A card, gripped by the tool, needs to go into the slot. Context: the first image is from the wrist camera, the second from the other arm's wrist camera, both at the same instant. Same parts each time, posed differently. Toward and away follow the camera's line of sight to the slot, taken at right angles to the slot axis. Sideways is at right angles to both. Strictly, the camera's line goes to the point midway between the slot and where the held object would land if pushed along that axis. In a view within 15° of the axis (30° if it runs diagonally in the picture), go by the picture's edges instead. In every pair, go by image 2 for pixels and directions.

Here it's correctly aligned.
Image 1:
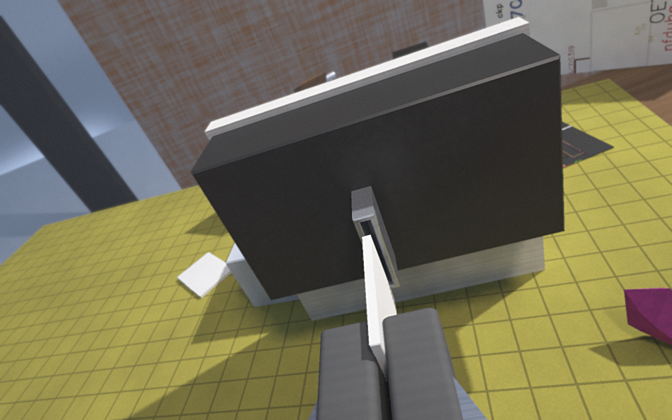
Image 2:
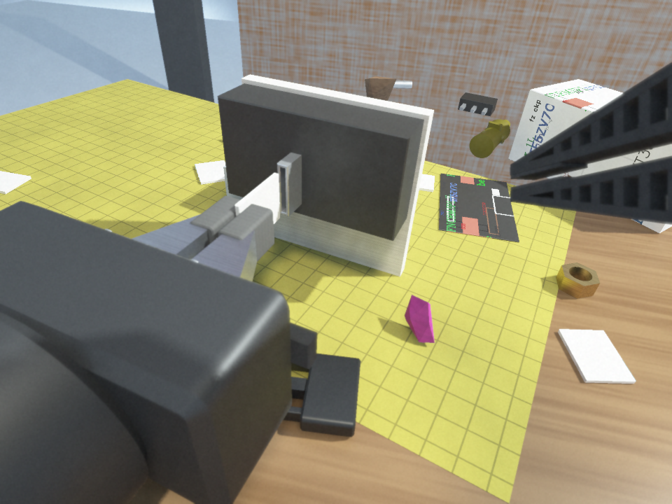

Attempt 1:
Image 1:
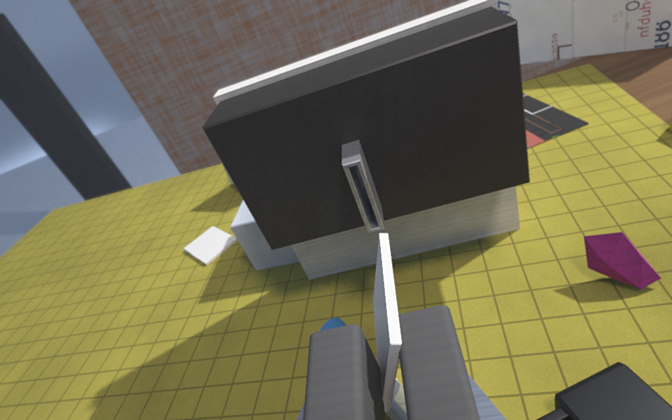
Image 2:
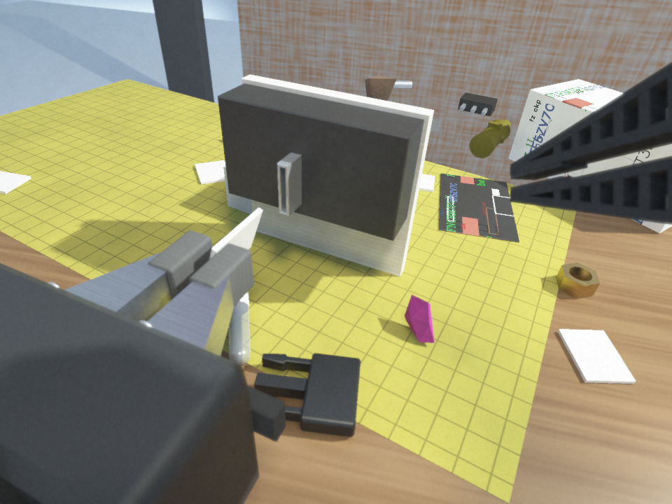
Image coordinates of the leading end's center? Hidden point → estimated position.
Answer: [254, 228]

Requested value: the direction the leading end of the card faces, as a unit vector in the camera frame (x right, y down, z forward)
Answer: [0.42, -0.55, 0.72]

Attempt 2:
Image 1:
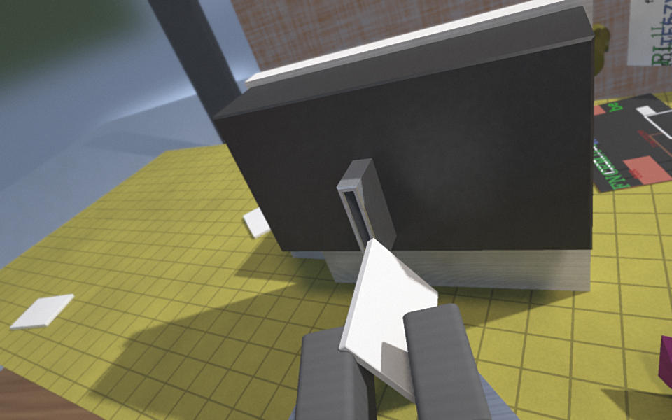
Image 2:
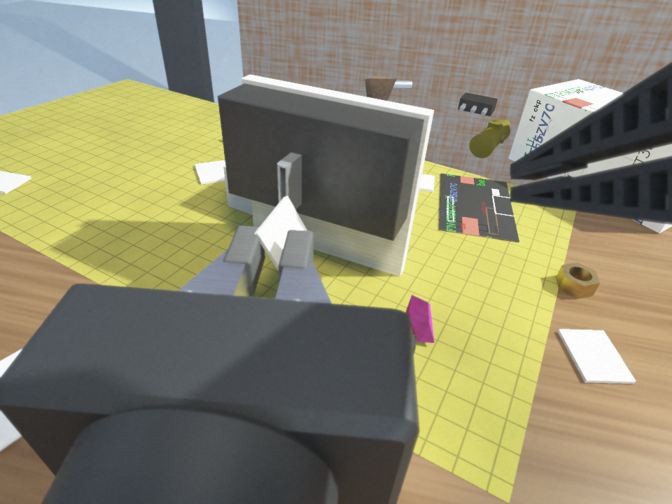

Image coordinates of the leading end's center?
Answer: [297, 217]

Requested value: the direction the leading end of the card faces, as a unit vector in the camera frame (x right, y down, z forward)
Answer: [0.30, -0.58, 0.76]

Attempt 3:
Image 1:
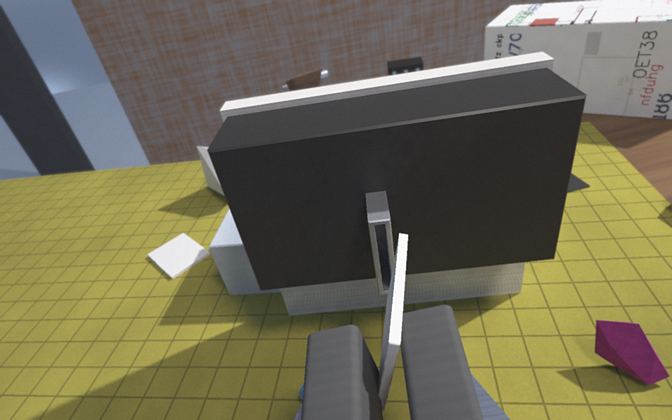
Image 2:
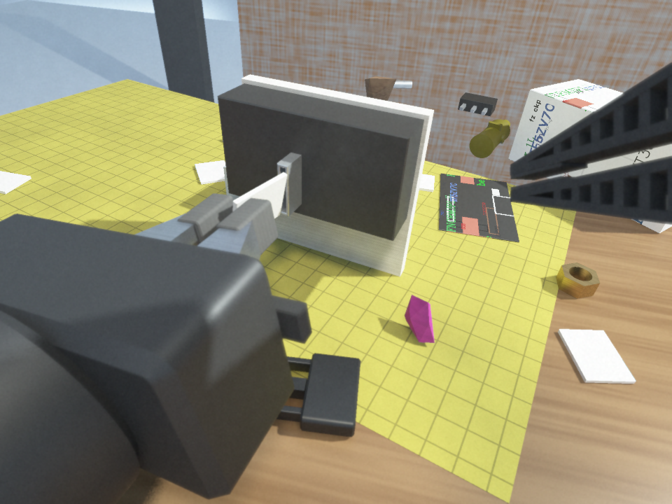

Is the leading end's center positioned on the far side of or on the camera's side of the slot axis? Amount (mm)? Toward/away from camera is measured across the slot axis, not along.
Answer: Camera's side, 4 mm

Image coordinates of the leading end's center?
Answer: [282, 194]

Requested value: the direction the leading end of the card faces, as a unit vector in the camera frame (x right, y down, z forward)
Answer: [0.56, -0.48, 0.68]
